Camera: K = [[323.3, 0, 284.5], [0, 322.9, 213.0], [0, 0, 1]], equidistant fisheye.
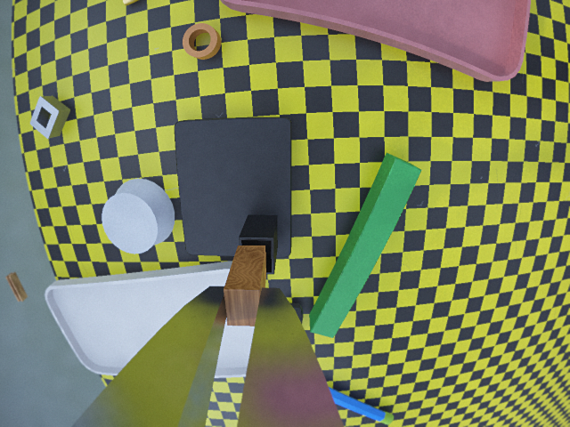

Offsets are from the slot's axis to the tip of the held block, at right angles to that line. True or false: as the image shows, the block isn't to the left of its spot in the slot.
False

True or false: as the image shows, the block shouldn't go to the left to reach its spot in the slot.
True

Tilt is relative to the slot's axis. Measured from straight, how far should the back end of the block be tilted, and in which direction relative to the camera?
2.6°, away from the camera

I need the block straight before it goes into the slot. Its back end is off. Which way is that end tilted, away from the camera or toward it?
Toward the camera.

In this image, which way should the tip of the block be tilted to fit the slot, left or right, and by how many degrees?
Right, 1.5 degrees

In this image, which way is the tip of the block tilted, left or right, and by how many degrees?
Left, 1.5 degrees

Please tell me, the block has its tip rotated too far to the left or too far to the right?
Too far to the left.
